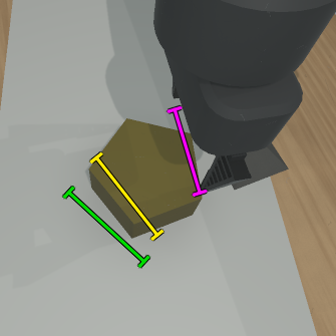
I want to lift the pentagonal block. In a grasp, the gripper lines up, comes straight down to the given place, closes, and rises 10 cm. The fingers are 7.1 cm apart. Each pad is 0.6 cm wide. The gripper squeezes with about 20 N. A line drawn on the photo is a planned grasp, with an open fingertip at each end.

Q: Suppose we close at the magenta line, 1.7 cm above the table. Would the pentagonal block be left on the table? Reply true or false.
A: true
